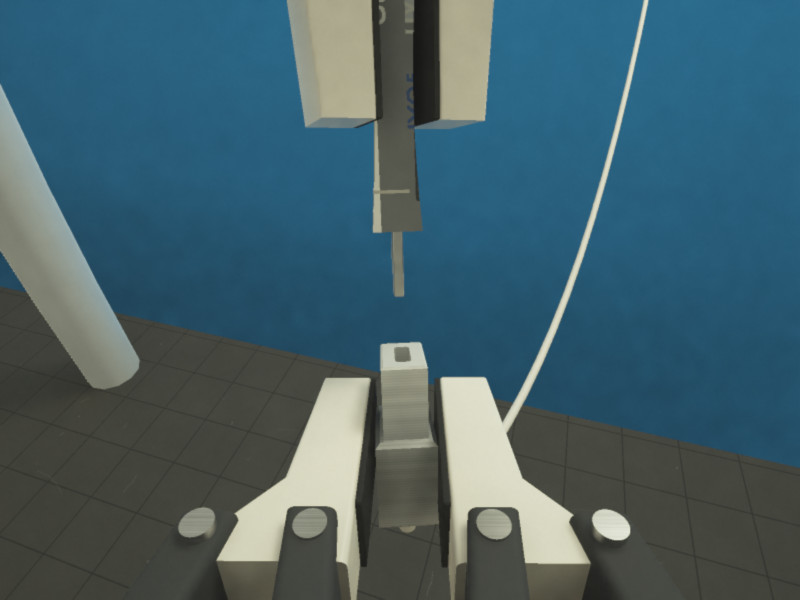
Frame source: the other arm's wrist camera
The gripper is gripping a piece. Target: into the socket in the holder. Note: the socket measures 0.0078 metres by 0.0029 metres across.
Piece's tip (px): (398, 293)
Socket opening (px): (402, 354)
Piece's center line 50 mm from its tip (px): (390, 20)
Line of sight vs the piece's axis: 78.0°
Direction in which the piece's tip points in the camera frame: [0.03, 0.97, 0.22]
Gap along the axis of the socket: 8.8 mm
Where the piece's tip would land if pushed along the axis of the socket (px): (399, 334)
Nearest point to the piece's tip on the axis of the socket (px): (400, 307)
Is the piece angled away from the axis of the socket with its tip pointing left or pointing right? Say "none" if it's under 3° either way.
none
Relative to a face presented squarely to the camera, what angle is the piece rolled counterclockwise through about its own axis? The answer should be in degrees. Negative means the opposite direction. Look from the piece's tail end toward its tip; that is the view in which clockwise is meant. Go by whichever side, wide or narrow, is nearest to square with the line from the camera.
3.0
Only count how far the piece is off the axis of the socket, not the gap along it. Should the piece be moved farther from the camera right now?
No
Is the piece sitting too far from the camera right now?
Yes
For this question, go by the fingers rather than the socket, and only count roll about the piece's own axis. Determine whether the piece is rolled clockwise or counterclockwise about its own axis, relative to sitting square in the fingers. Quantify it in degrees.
Clockwise, 18.4°
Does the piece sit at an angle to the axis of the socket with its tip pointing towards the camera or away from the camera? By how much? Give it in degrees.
Towards, 1.4°
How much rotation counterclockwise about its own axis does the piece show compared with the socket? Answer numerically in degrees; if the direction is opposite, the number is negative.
1.0
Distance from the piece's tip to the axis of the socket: 11.4 mm
